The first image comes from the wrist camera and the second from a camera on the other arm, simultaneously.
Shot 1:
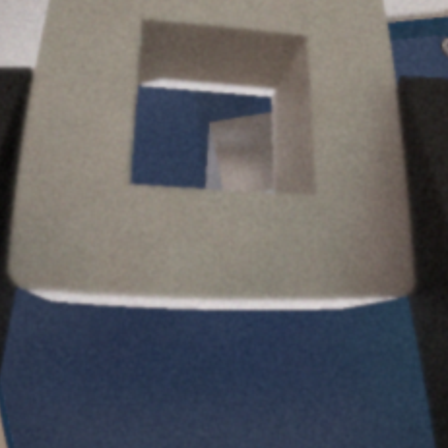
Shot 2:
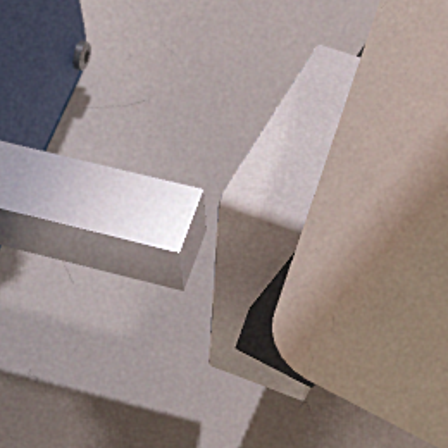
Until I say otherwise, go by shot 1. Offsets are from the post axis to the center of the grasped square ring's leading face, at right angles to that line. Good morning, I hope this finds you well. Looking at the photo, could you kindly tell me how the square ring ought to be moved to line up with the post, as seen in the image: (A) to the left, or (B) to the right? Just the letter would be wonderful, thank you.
B

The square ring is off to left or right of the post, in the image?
Left

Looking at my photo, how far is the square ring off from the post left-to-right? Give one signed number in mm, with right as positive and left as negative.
-8 mm

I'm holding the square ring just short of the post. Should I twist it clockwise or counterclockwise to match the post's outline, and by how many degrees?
Counterclockwise, 12 degrees.

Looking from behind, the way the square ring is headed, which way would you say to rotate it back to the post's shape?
Counterclockwise.

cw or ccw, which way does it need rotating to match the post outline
ccw

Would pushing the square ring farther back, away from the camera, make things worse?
No

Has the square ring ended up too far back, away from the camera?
No

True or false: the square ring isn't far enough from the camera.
True

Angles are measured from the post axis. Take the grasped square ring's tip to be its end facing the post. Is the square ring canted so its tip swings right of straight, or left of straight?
Left

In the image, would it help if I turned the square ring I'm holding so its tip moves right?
Yes

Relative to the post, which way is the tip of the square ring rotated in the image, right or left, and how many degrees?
Left, 6 degrees

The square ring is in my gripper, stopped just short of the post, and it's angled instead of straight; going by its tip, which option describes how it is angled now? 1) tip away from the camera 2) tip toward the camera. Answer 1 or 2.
2

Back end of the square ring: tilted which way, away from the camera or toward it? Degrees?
Away from the camera, 2°
